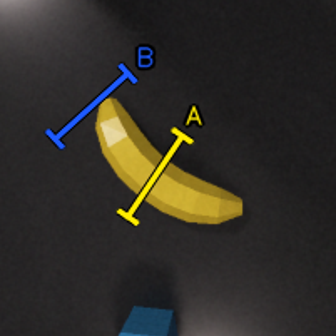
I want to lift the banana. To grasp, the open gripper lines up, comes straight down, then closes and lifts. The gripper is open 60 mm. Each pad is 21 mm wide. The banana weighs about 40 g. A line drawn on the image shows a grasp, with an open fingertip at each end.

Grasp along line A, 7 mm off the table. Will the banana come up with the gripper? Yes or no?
Yes
